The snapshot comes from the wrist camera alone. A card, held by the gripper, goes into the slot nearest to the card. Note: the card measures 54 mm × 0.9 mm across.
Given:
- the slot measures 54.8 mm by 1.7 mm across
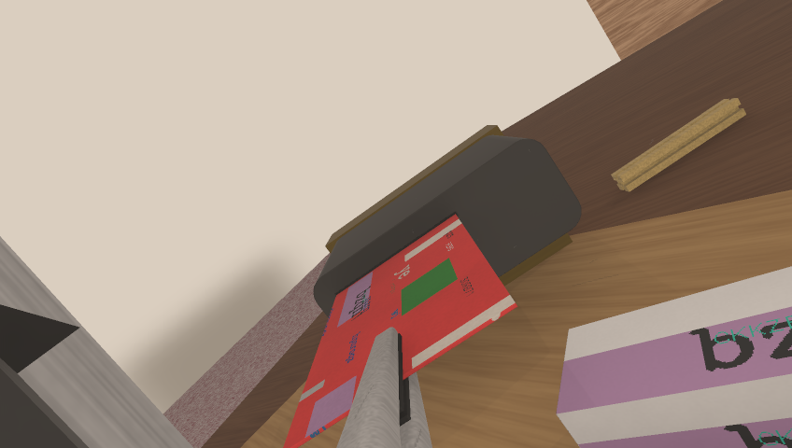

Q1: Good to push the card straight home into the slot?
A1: Yes. It's lined up and straight, so slide it straight in.
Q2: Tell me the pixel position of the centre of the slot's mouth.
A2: (395, 255)
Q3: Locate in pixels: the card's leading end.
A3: (395, 256)
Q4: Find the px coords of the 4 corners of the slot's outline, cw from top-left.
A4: (336, 293), (453, 212), (456, 216), (339, 296)
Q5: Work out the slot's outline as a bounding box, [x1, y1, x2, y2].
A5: [336, 212, 456, 296]
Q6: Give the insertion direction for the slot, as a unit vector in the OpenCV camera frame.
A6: [0.00, -0.21, 0.98]
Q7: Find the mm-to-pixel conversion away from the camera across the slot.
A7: 2.6
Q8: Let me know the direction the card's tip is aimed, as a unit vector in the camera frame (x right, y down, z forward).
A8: [0.00, -0.21, 0.98]
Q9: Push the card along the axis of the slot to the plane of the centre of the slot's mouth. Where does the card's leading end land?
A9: (395, 255)
